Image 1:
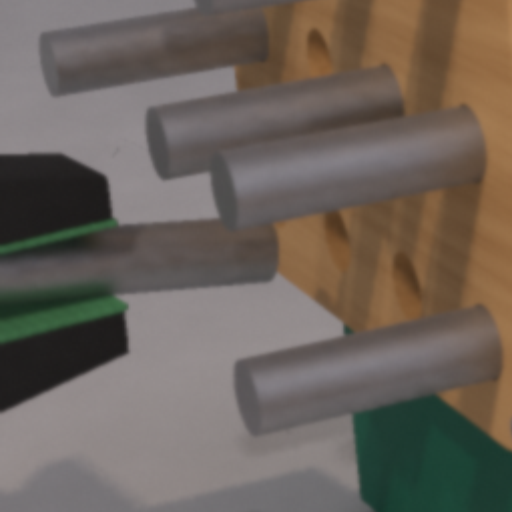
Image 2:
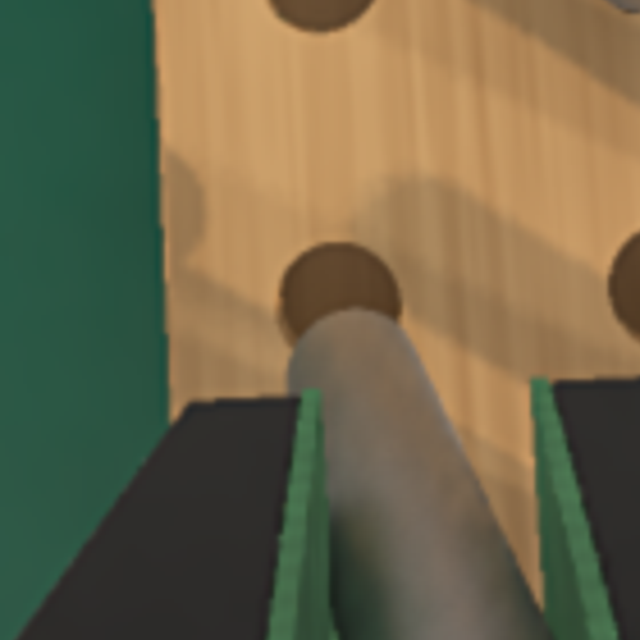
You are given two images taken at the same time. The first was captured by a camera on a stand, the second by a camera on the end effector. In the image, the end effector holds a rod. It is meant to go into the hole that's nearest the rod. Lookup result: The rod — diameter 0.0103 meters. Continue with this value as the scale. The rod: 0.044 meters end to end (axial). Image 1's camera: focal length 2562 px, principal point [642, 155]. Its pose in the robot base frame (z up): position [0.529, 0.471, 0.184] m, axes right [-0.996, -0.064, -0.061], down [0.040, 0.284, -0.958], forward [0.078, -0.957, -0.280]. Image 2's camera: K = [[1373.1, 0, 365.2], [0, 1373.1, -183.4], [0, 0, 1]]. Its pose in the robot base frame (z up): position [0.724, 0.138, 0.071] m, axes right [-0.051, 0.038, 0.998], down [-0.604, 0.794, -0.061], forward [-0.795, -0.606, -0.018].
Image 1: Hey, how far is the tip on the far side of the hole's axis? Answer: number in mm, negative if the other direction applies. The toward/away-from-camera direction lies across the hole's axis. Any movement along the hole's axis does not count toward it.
-2.7

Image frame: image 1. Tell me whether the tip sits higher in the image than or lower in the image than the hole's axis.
Higher

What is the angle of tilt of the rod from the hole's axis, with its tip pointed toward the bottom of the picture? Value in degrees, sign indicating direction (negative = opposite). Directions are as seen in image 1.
7

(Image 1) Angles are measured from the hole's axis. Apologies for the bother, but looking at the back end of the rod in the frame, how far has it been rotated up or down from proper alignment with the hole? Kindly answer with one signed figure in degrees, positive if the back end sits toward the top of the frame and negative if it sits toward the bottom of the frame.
+7°

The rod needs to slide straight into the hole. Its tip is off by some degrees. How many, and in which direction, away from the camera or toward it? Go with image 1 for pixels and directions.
8 degrees, away from the camera.
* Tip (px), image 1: [264, 248]
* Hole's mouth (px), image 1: [337, 238]
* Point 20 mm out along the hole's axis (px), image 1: [213, 264]
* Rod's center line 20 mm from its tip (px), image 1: [140, 258]
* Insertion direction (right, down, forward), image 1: [0.88, -0.18, 0.43]
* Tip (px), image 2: [353, 378]
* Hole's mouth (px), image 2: [338, 306]
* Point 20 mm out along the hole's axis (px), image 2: [325, 377]
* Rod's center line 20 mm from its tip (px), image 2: [396, 505]
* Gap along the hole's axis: 12.4 mm
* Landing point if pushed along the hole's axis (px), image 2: [358, 333]
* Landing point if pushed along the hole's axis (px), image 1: [341, 232]
